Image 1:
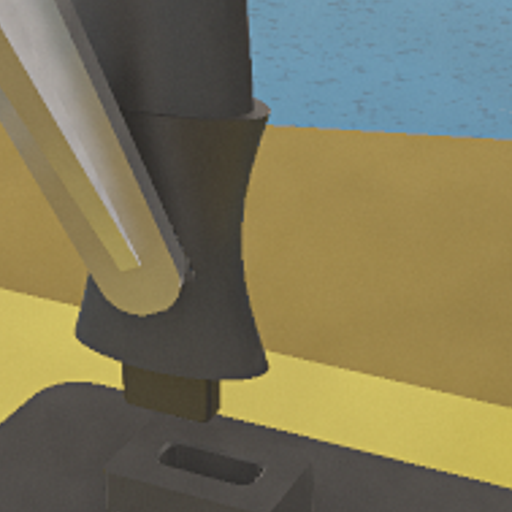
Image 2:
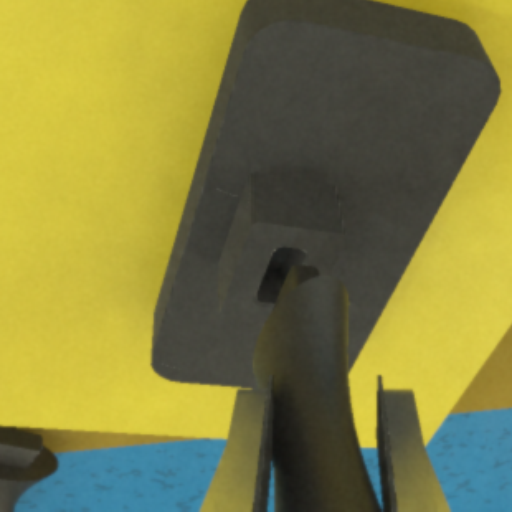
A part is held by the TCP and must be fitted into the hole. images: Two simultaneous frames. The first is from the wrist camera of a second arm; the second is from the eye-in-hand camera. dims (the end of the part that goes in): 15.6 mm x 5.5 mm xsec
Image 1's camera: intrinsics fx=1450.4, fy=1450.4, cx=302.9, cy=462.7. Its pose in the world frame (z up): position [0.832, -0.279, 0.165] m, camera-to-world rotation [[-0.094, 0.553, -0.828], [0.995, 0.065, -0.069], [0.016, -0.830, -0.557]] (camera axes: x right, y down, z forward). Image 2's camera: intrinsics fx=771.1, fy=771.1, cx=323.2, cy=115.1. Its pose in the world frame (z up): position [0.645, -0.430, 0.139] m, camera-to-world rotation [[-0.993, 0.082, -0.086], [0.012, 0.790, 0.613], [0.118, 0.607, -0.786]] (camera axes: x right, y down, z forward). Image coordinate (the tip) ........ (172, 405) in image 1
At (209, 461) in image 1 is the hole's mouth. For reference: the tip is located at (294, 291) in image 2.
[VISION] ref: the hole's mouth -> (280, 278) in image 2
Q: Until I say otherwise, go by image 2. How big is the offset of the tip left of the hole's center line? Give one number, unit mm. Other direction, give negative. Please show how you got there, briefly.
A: Tip at (294, 291), hole at (280, 278)
Gap along the axis ≈ 8.7 mm
Pushed straight in, it lands at (290, 256)
Its miss has a component of 11.9 px right
Scale that way ≈ 5.08 px/mm
Offset = 11.9 / 5.08 = 2.3 mm
Answer: -2.3

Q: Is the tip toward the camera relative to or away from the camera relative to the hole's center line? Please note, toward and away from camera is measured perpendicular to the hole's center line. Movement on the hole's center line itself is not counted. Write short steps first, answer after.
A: Image 2: tip at (294, 291), hole at (280, 278)
Image 1: tip at (172, 405), hole at (209, 461)
Let g be the gap along the axis, d the offset away from image 2's camera, and s the offset to the right in image 2
s ≈ 2.3 mm
In image 2 it looks 2.7 mm out along the axis: 0.76 g + 0.65 d - 0.01 s = 2.7
In image 1 it looks -5.7 mm across the axis (right is positive): 0.99 d + 0.13 s = -5.7
Solving: g = 8.8 mm, d = -6.1 mm
Answer: Toward

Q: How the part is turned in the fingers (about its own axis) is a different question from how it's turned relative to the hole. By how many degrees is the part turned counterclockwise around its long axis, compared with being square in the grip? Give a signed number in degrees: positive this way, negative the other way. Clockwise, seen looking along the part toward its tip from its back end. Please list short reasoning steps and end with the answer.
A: Across its tip, its midline runs from (280, 290) to (307, 293)
Square in the fingers, that would run from (280, 293) to (308, 290)
So it's rolled about 18° clockwise
Answer: -18

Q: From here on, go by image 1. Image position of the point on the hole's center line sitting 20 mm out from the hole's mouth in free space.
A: (207, 351)

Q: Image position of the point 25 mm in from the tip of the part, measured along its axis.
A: (166, 260)

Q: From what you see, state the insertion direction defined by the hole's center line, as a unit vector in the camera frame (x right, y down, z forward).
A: [-0.02, 0.83, 0.56]

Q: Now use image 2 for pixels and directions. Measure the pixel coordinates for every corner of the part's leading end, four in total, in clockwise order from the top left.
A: (292, 263), (319, 267), (296, 318), (270, 315)

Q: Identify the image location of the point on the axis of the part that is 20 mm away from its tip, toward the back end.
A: (305, 386)

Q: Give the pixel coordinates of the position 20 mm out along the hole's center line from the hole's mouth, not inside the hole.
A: (288, 365)

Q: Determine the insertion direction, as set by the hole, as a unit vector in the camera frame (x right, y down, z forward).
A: [-0.12, -0.61, 0.79]

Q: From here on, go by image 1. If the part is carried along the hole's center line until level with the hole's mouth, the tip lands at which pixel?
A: (174, 451)
